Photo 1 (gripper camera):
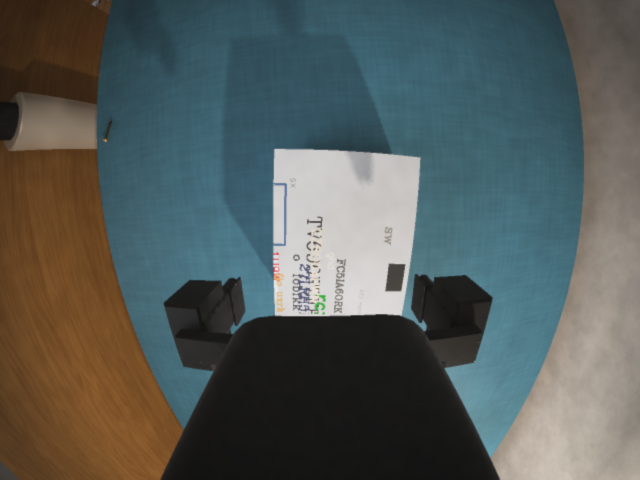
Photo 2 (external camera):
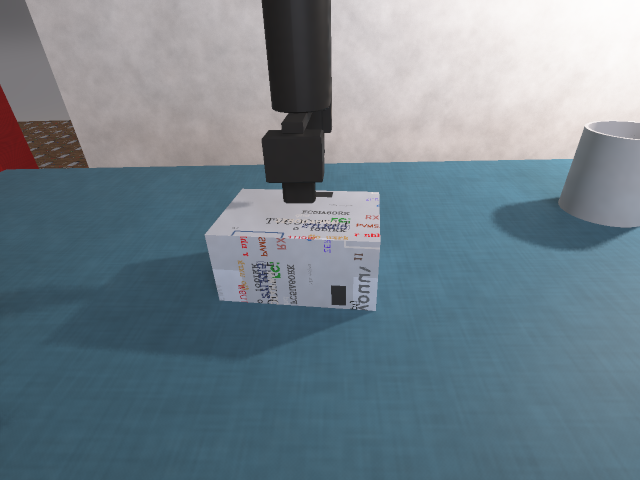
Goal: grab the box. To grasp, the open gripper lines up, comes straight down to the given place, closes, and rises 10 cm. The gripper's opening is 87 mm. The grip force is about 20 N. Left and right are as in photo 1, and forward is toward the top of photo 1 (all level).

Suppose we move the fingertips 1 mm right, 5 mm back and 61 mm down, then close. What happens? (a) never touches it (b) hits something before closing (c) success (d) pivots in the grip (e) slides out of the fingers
b

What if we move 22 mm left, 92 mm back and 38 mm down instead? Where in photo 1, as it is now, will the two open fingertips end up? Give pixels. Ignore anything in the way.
(245, 372) and (353, 374)

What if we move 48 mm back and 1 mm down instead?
(254, 364) and (399, 362)
